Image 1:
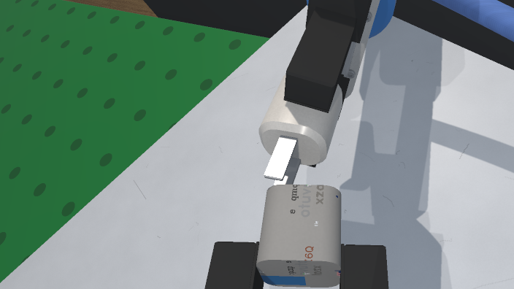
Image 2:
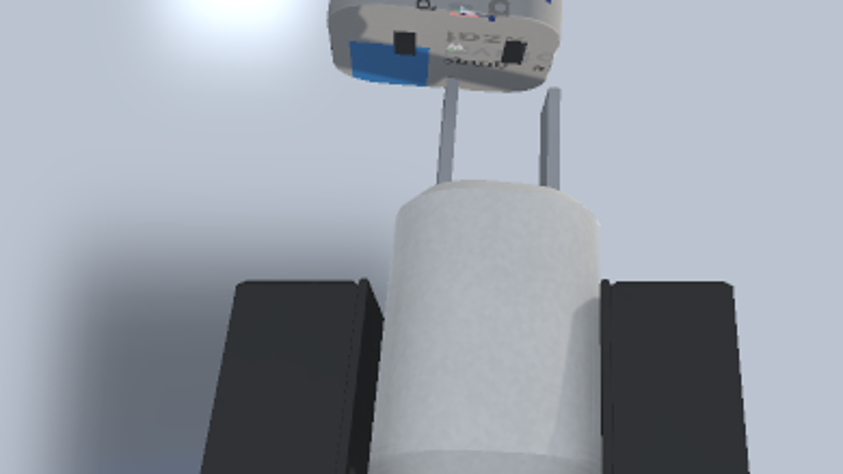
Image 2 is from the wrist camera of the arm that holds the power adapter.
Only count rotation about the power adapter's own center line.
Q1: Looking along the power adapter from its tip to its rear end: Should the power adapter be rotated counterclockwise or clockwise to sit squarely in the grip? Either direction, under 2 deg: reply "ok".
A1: Clockwise
